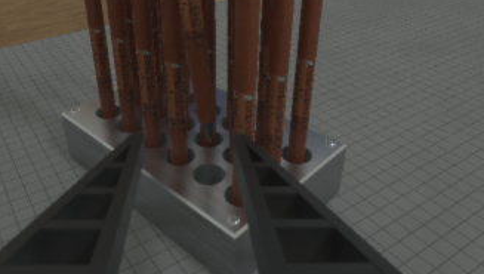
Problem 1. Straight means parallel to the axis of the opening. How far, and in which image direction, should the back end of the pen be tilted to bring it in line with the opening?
6° to the right

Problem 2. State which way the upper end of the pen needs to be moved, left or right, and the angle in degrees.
Right, 6 degrees

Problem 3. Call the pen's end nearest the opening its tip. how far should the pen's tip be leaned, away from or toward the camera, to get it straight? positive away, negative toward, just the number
+3°

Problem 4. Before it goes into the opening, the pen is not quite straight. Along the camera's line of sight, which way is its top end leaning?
Away from the camera

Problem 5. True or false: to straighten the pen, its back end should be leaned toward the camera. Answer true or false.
true
